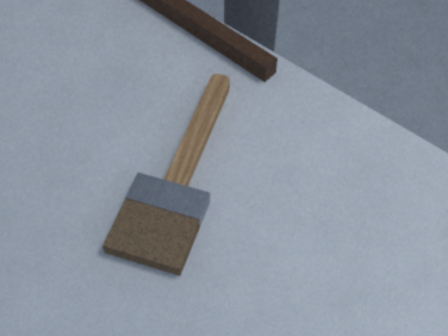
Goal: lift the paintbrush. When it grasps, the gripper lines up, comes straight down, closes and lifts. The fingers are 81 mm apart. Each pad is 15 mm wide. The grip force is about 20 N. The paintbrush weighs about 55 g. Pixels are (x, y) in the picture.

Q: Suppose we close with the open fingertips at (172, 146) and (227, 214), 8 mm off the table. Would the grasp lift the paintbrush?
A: Yes
